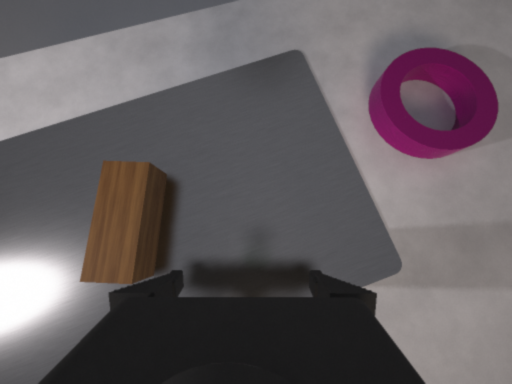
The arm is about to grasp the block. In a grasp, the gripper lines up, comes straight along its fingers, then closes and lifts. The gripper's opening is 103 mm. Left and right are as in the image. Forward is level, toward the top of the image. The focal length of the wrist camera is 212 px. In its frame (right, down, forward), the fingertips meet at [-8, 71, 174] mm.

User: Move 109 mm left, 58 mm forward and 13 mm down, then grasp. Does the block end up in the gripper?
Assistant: Yes.
